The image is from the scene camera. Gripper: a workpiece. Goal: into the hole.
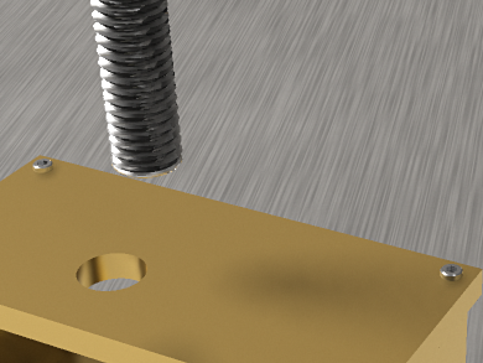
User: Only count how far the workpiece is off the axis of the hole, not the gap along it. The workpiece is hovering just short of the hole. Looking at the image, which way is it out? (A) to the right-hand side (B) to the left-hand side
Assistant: A

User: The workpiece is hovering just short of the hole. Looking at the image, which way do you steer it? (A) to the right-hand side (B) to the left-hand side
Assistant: B

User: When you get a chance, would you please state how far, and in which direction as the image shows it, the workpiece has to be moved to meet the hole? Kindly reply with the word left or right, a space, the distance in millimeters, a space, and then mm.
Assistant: left 10.9 mm
